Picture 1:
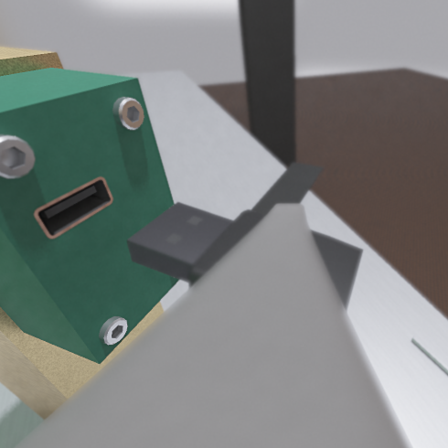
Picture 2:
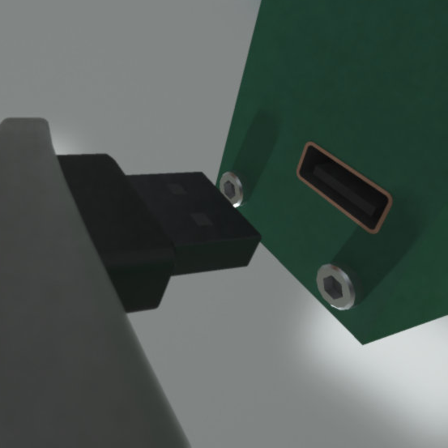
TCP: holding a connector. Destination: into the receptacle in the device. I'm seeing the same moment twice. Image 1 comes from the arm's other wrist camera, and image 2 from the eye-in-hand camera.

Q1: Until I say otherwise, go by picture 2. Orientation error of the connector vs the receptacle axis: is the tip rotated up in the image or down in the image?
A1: Down
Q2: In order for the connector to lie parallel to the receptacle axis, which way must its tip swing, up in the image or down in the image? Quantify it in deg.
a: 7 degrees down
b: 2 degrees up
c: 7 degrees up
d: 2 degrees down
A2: c
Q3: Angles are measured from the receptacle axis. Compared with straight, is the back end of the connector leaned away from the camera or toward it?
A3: Toward the camera
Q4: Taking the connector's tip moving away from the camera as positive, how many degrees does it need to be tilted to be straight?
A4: -5°
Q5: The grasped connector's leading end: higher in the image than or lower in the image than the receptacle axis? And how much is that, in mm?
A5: Lower, 0.5 mm
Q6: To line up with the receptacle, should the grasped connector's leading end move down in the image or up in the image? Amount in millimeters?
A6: Up, 0.5 mm
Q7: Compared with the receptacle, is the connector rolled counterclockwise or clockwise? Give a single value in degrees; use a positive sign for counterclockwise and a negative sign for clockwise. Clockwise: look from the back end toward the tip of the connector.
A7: -1
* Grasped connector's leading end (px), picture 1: (155, 229)
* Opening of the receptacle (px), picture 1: (77, 206)
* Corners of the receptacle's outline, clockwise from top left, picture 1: (36, 212), (101, 178), (111, 200), (51, 237)
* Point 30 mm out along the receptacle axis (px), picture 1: (222, 243)
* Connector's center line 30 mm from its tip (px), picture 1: (327, 290)
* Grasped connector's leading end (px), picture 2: (224, 215)
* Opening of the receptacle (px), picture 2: (339, 185)
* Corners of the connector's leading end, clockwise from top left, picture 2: (202, 170), (264, 236), (248, 267), (191, 199)
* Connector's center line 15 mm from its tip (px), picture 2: (106, 225)
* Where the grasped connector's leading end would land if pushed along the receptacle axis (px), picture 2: (344, 188)
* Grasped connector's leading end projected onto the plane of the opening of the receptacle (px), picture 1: (74, 207)
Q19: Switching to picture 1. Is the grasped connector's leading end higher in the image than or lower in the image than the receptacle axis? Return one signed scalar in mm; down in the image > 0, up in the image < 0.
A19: 0.5
